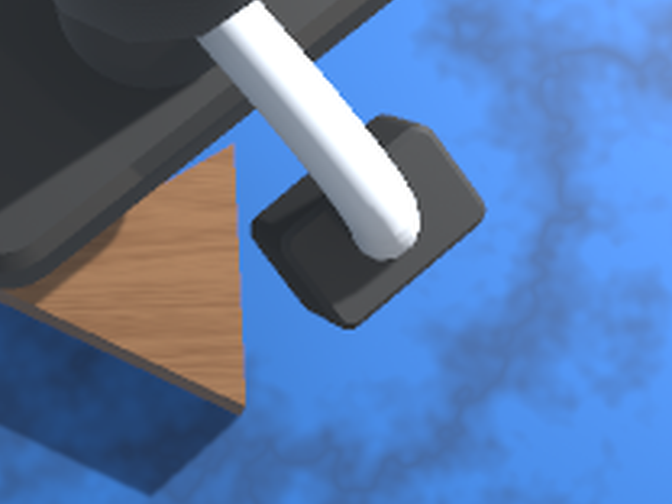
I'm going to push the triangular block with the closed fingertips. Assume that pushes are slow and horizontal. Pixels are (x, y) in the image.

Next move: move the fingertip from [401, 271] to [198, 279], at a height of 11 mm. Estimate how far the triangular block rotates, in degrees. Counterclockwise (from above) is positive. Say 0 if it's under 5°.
0
